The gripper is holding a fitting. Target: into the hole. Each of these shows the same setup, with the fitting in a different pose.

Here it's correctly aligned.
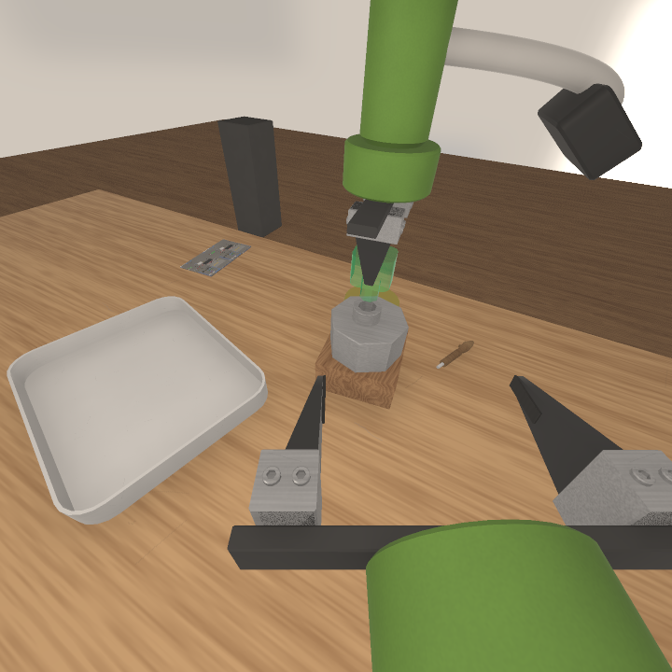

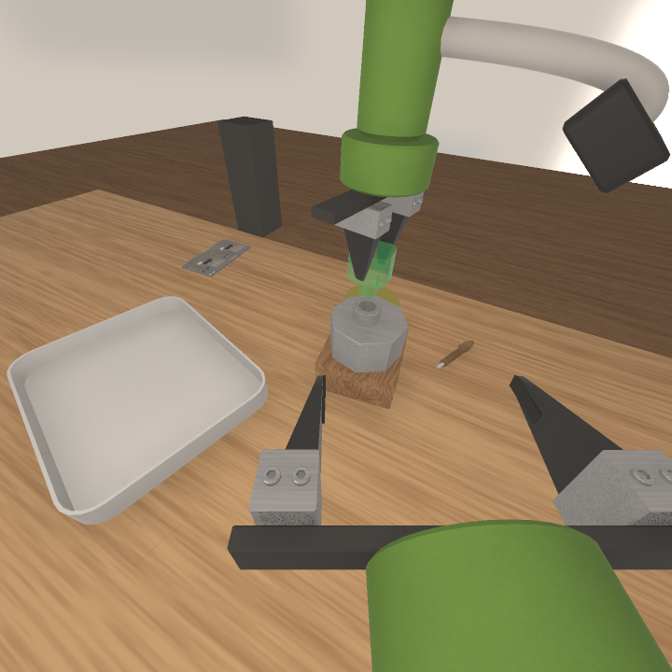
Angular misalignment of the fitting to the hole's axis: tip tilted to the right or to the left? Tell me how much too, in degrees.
0°
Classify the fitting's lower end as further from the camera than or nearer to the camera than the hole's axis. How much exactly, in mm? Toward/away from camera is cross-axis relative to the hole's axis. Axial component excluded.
0.4 mm further
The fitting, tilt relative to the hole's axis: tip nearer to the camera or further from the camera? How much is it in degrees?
1° further

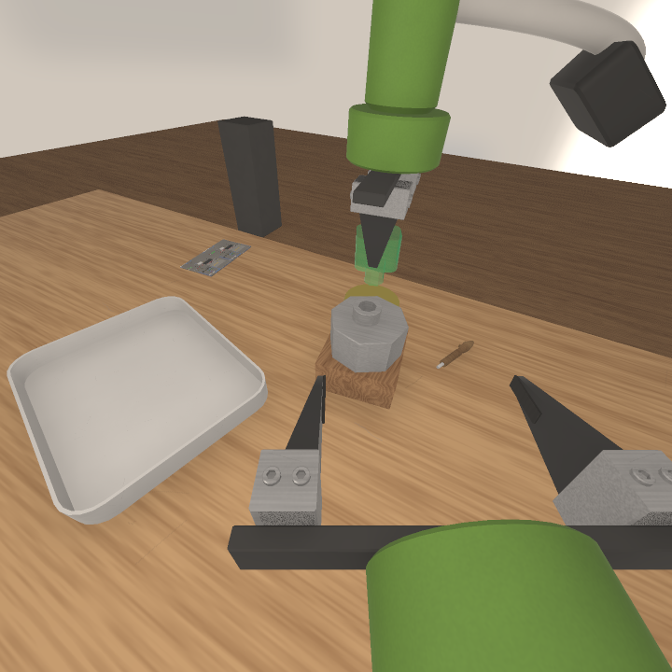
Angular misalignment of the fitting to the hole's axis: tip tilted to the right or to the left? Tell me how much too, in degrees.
2° right
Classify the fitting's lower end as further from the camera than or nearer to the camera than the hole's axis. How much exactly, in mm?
1.5 mm further
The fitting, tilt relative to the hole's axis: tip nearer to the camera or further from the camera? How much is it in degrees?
0°

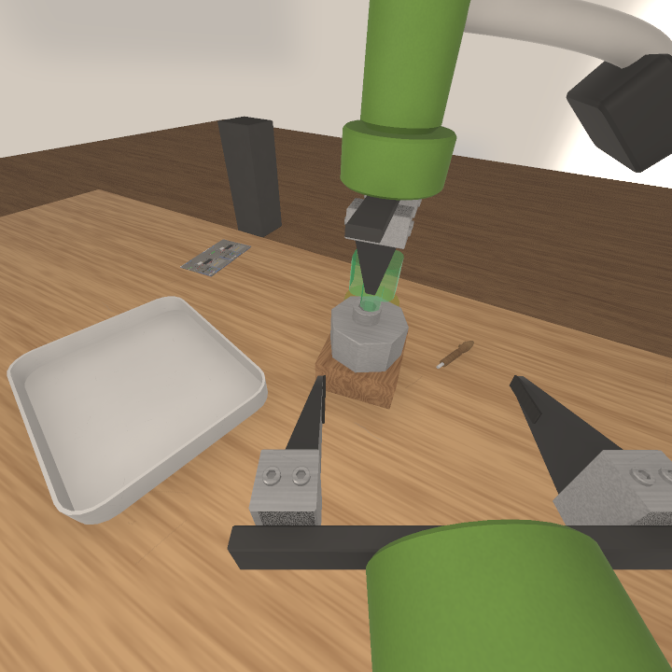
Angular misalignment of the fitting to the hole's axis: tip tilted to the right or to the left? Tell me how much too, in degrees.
1° left
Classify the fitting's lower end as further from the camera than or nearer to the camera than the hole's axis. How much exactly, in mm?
27.2 mm nearer
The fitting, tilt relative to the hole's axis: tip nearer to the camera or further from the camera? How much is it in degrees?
1° further

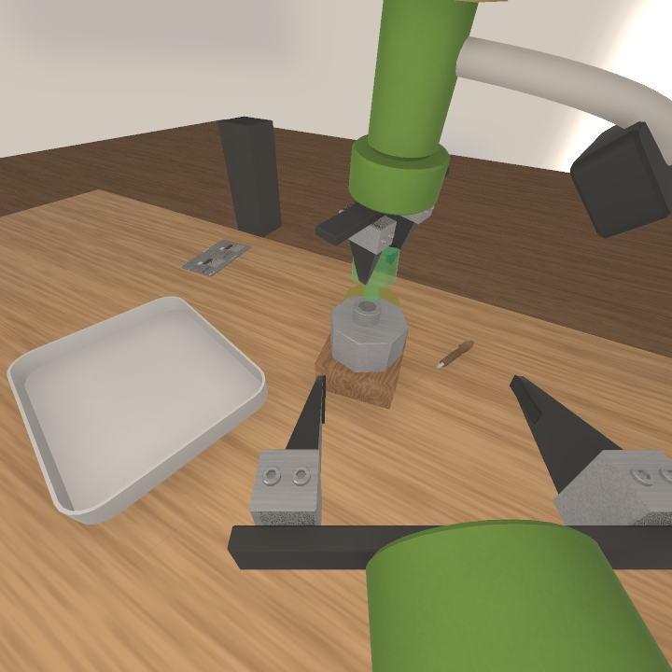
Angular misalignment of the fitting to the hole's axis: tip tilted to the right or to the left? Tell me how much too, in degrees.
3° right
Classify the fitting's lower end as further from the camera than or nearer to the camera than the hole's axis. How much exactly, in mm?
0.8 mm nearer
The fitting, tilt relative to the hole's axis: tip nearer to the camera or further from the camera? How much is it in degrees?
13° nearer

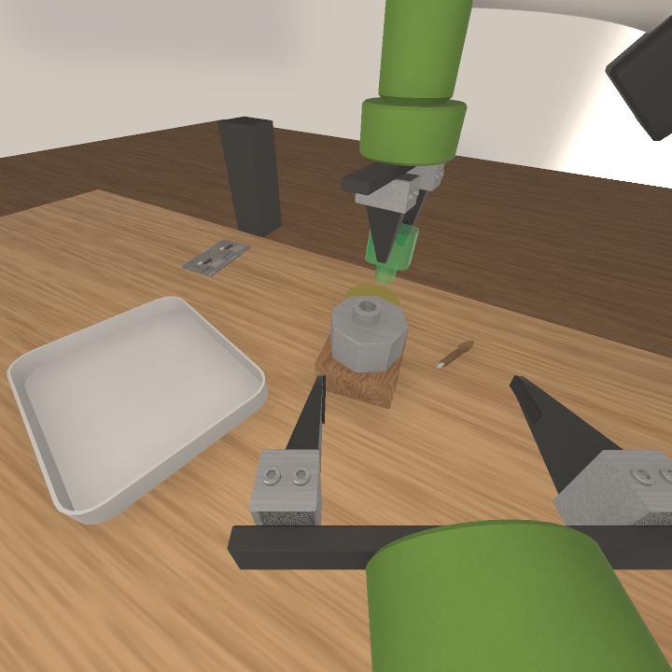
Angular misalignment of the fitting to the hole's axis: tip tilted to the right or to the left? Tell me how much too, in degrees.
2° left
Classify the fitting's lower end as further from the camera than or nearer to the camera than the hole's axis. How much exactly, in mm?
1.5 mm nearer
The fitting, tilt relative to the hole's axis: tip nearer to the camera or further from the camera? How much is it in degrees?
7° nearer

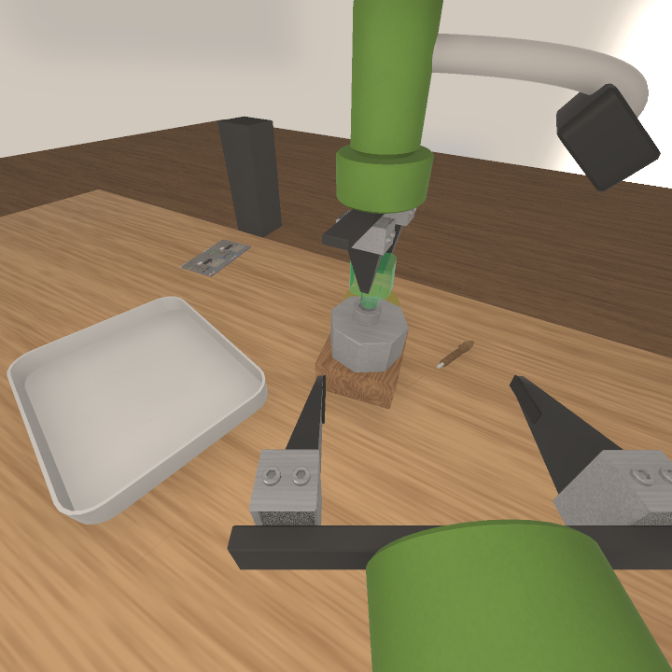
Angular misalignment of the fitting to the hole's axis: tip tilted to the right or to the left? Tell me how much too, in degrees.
3° right
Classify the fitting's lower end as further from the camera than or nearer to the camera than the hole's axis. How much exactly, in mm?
4.4 mm nearer
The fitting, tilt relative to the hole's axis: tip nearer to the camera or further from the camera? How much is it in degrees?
1° further

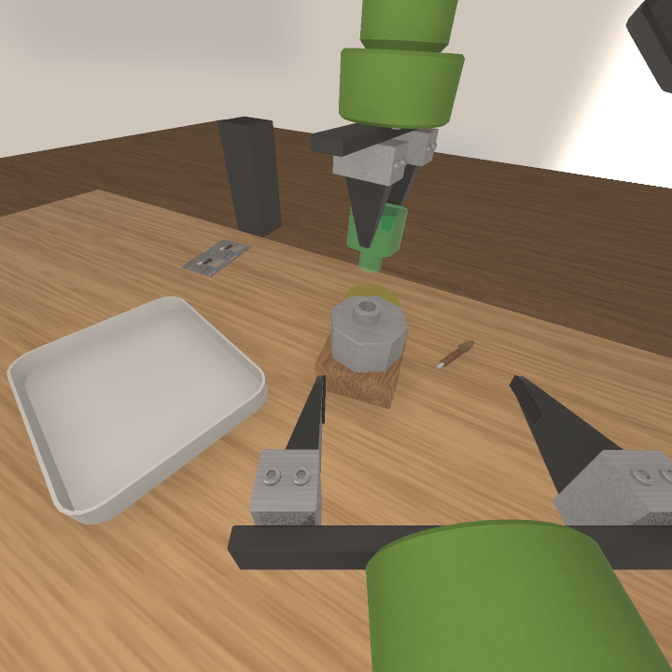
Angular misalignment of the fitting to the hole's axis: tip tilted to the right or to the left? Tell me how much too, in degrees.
2° left
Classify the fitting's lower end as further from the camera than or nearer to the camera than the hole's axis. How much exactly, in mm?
19.7 mm nearer
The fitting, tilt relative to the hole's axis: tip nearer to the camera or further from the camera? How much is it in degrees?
5° nearer
